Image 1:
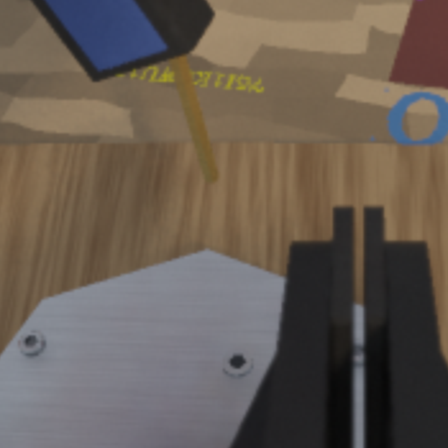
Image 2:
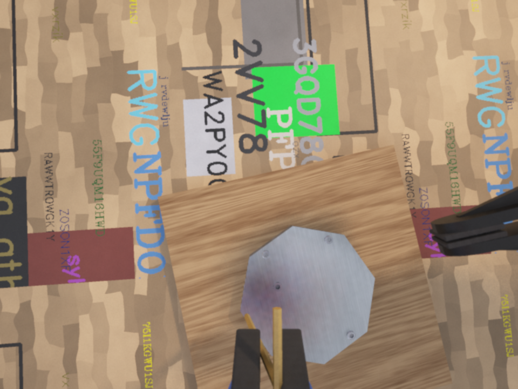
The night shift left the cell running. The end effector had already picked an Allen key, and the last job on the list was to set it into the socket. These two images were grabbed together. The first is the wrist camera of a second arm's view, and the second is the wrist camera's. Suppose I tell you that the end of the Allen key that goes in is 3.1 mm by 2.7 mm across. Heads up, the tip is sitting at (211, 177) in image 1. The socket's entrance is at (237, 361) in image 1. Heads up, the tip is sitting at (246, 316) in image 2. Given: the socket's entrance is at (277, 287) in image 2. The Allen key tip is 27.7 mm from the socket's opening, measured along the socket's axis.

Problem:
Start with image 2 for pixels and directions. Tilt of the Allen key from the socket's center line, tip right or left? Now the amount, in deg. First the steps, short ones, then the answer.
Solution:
Tip at (246, 316)
50 mm back along its center line: (265, 357)
If it were straight, that would be at (245, 363)
The difference has a component of 20.3 px right
At about 2.57 px/mm, that's 20.3 / 2.57 = 7.9 mm
Its back end leans asin(7.9 / 50) = 9° that way, so its tip points left
Final answer: 9° left

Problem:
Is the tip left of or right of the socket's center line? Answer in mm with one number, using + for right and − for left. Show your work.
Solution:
Tip at (246, 316), socket at (277, 287)
Gap along the axis ≈ 27.7 mm
Pushed straight in, it lands at (247, 300)
Its miss has a component of 32.2 px left
Scale that way ≈ 1.52 px/mm
Offset = 32.2 / 1.52 = 21.2 mm
Final answer: -21.2

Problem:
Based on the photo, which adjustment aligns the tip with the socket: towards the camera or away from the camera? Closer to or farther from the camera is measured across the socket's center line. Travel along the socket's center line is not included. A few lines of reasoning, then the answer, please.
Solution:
Image 2: tip at (246, 316), socket at (277, 287)
Image 1: tip at (211, 177), socket at (237, 361)
Let g be the gap along the axis, d the offset away from image 2's camera, and s the offset to the right in image 2
s ≈ -21.2 mm
In image 2 it looks 8.6 mm out along the axis: 0.27 g + 0.94 d + 0.19 s = 8.6
In image 1 it looks 33.4 mm out along the axis: 0.56 g + 0.31 d - 0.77 s = 33.4
Solving: g = 27.4 mm, d = 5.6 mm
Final answer: towards

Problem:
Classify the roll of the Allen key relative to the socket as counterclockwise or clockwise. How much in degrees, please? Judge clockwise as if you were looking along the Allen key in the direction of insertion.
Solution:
Unclear from this view: somewhere between 45° clockwise and 3° clockwise. I'd look again from closer, or from another side.
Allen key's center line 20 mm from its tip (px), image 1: (192, 110)
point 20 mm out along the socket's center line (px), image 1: (222, 298)
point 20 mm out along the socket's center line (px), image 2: (281, 296)
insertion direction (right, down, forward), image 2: [-0.04, 0.05, 1.00]
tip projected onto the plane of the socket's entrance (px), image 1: (231, 270)

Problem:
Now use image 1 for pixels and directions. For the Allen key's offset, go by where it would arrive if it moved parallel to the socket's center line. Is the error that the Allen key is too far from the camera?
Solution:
Yes

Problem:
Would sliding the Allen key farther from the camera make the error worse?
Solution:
Yes
